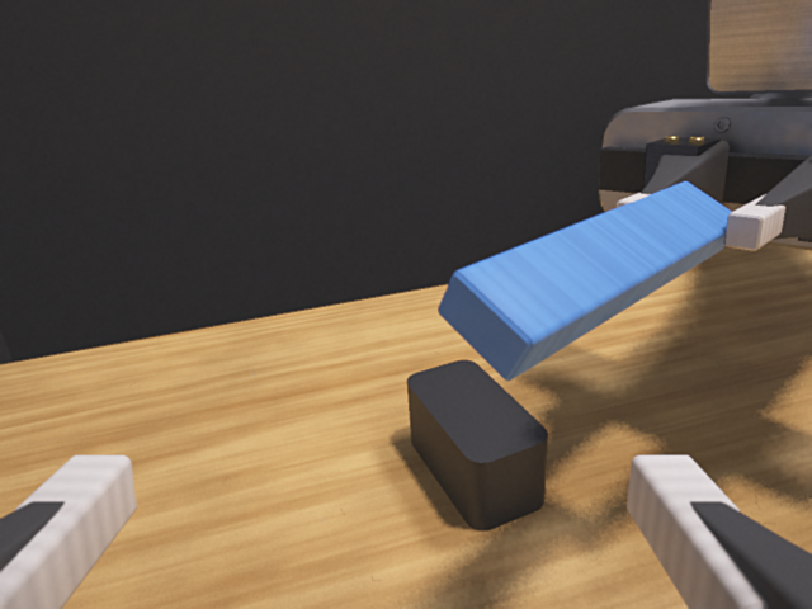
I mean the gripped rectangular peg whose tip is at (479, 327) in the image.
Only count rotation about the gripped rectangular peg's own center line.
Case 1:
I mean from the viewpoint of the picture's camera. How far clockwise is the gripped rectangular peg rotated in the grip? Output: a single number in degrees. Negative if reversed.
29.3
